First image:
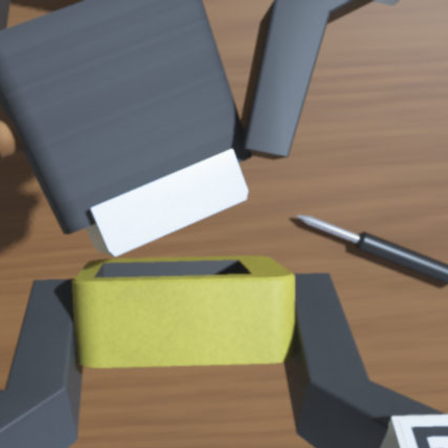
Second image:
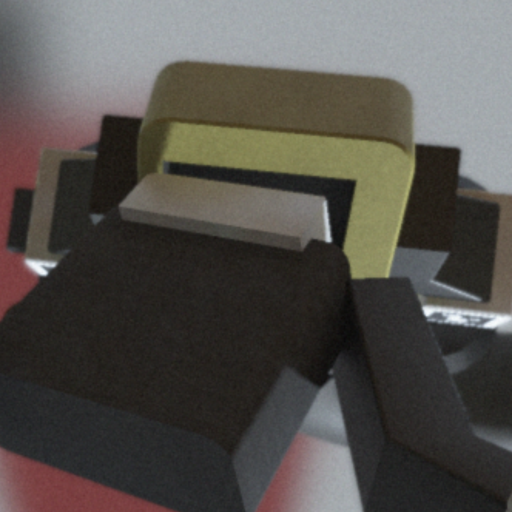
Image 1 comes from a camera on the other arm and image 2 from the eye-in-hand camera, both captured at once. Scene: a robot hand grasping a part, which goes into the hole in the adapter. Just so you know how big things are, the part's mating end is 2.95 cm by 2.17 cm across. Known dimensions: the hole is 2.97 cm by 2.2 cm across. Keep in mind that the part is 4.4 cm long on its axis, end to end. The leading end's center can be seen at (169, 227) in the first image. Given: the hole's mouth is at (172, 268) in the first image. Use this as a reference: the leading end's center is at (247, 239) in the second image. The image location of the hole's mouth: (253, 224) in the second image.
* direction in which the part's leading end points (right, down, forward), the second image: [0.52, -0.65, 0.55]
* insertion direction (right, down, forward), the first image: [0.02, 0.98, 0.20]

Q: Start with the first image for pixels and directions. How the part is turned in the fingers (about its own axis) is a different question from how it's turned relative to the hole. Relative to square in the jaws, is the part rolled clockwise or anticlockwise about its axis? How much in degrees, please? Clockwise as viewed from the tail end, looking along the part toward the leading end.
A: anticlockwise, 14.4°
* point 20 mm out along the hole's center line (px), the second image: (239, 312)
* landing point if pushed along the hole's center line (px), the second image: (252, 206)
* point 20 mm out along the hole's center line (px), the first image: (170, 167)

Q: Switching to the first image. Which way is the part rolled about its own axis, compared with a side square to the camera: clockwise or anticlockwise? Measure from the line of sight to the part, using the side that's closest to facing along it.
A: anticlockwise
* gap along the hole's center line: 8.0 mm

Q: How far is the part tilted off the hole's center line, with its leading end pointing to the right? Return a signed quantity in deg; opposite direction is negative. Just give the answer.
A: +20.8

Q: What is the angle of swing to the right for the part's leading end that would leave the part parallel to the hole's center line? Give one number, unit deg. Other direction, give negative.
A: -20.8
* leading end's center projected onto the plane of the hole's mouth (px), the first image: (170, 265)
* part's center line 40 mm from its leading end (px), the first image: (91, 34)

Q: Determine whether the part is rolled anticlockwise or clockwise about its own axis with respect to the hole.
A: anticlockwise

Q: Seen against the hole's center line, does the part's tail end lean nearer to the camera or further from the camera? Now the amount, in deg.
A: nearer, 1.4°

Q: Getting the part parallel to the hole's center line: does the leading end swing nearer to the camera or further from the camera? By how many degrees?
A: nearer, 1.4°
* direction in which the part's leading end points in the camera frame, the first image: [0.37, 0.90, 0.21]

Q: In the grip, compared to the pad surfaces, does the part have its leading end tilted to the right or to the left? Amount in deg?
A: right, 32.7°

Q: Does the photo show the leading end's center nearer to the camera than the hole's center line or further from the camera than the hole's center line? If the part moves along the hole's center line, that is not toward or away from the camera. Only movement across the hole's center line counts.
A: further

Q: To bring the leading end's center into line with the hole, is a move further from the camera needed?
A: no
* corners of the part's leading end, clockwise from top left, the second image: (156, 172), (325, 197), (339, 307), (182, 275)
